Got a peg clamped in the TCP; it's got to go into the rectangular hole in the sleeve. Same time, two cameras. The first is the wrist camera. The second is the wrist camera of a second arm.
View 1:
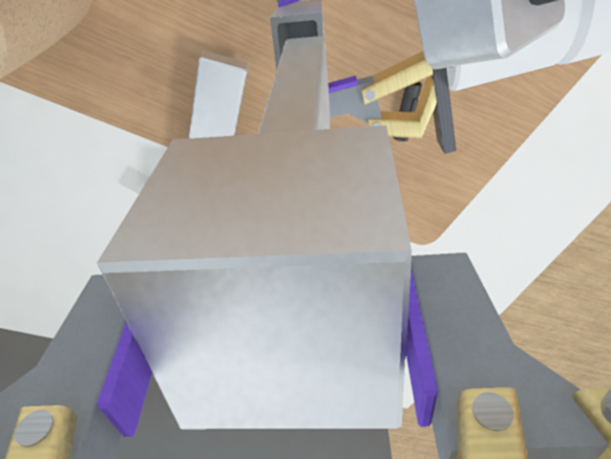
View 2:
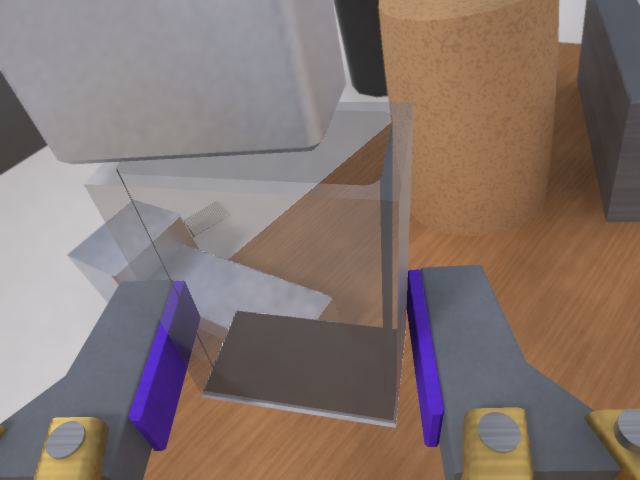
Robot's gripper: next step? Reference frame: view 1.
Tilt the peg's rear end 6° toward the top of the picture, pivoting on its tip. Shift the peg 3.0 mm left and 4.2 mm toward the top of the picture. Then slide it straight in.
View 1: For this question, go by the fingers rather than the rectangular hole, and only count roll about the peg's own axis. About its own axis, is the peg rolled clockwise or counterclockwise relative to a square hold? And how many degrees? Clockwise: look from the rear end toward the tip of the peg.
0°
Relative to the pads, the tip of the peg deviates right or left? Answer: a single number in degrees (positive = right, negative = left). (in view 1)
+2
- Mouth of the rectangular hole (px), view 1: (300, 65)
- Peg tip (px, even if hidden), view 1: (308, 78)
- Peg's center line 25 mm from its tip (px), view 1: (305, 105)
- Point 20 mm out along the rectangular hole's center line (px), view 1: (298, 78)
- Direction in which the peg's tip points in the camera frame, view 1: [0.05, -0.61, 0.79]
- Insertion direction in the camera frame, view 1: [0.03, -0.53, 0.85]
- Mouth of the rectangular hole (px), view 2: (256, 141)
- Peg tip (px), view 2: (205, 127)
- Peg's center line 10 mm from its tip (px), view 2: (169, 34)
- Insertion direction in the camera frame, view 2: [0.10, 0.72, 0.69]
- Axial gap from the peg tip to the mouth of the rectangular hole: 3.3 mm
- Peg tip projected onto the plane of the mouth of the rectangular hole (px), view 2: (213, 153)
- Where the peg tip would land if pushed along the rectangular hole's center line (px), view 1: (308, 76)
